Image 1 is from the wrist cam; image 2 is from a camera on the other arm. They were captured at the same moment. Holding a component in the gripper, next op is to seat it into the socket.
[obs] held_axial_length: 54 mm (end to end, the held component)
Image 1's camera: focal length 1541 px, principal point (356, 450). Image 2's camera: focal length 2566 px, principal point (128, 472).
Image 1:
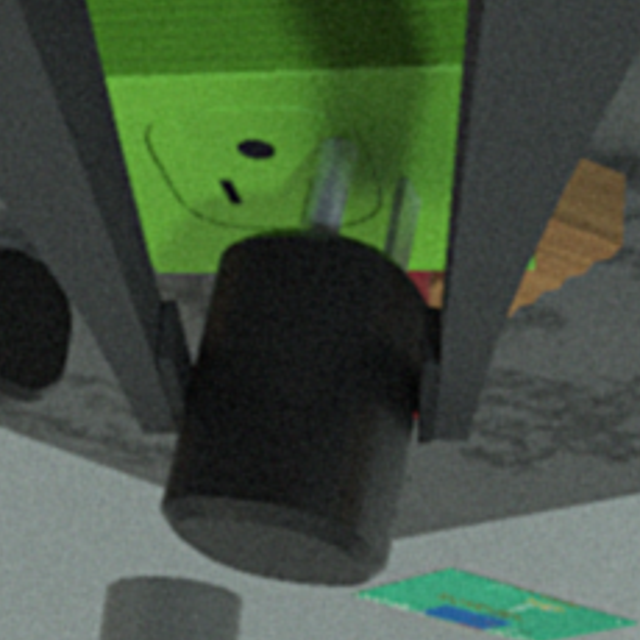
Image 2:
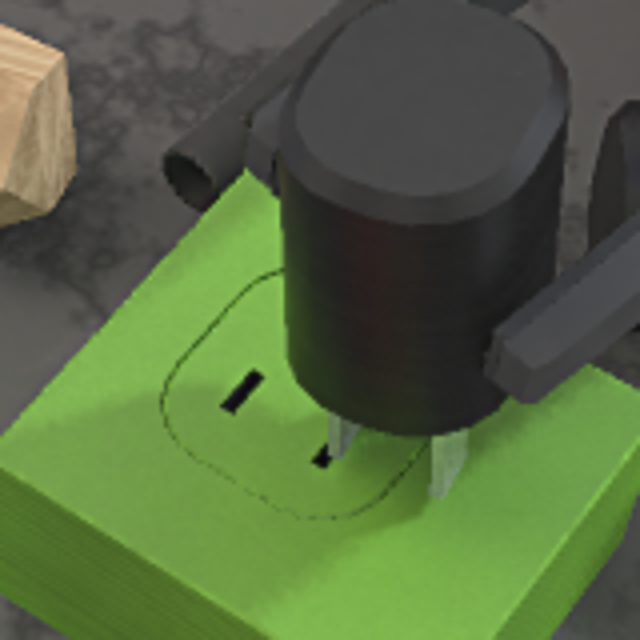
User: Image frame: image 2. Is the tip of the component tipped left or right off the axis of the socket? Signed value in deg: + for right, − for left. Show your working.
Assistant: Tip at (416, 426)
50 mm back along its center line: (423, 122)
If it were straight, that would be at (470, 143)
The difference has a component of 49.5 px left
At about 10.18 px/mm, that's 49.5 / 10.18 = 4.9 mm
Its tail end leans asin(4.9 / 50) = 6° that way, so its tip points right
=> 6

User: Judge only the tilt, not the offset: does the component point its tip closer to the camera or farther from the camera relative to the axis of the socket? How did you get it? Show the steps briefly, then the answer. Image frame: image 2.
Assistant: Tip at (416, 426)
50 mm back along its center line: (423, 122)
If it were straight, that would be at (470, 143)
The difference has a component of 15.6 px farther from the camera
At about 7.72 px/mm, that's 15.6 / 7.72 = 2.0 mm
Its tail end leans asin(2.0 / 50) = 2° that way, so its tip points closer to the camera
=> Closer

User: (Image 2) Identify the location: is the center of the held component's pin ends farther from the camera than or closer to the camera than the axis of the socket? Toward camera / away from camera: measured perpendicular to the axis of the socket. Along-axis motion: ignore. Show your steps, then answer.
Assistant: Image 2: tip at (416, 426), socket at (312, 389)
Image 1: tip at (354, 167), socket at (266, 172)
Let g be the gap along the axis, d the offset away from image 2's camera, and s the offset to the right in image 2
s ≈ 12.4 mm
In image 2 it looks -2.8 mm out along the axis: 0.57 g + 0.82 d - 0.03 s = -2.8
In image 1 it looks -2.2 mm out along the axis: 0.87 g - 0.36 d - 0.34 s = -2.2
Solving: g = 0.8 mm, d = -3.6 mm
=> Closer

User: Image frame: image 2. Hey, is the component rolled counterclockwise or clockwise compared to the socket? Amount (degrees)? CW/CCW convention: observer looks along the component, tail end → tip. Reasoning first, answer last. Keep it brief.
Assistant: Across its tip, its midline runs from (359, 405) to (473, 447)
Matched to the socket, that would run from (364, 400) to (468, 453)
So it's rolled about 8° counterclockwise
=> 8° counterclockwise

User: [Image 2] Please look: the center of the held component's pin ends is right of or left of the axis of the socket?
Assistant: Right

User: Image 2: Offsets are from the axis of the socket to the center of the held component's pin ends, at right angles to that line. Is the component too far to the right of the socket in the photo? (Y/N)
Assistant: Y

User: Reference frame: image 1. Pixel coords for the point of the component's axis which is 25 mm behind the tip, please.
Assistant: (317, 338)

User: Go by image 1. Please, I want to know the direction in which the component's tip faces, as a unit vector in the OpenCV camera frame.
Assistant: [0.19, -0.93, 0.31]

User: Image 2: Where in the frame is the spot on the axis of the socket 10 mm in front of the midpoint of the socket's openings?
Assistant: (319, 338)

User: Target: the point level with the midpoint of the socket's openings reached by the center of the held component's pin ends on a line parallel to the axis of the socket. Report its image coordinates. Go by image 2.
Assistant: (415, 430)

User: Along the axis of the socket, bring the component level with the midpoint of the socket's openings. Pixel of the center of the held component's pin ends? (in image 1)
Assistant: (354, 161)
